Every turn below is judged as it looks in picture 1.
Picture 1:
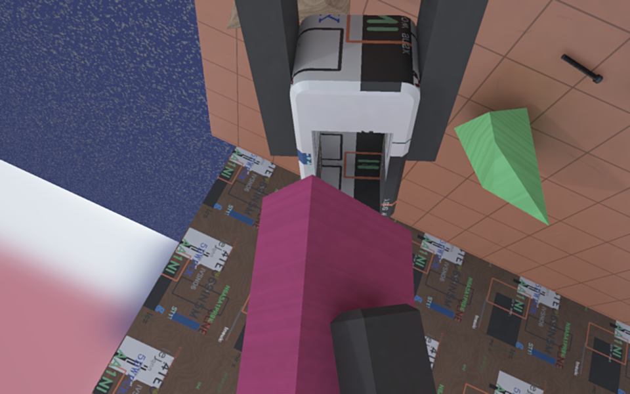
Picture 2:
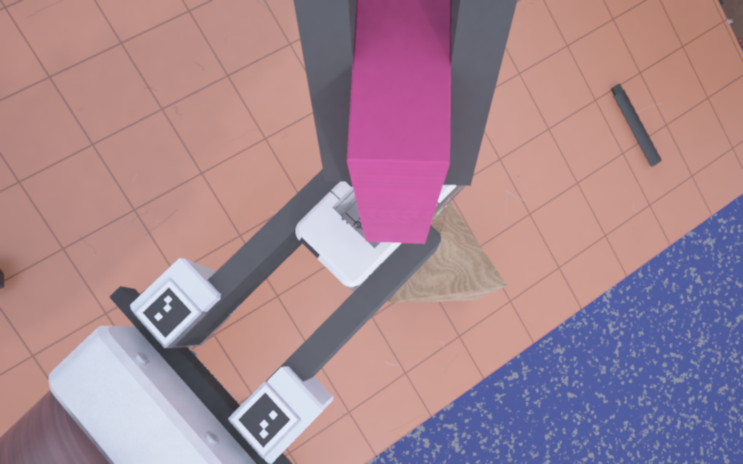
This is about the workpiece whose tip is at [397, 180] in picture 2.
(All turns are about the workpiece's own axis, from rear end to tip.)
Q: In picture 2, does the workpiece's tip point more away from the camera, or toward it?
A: Away
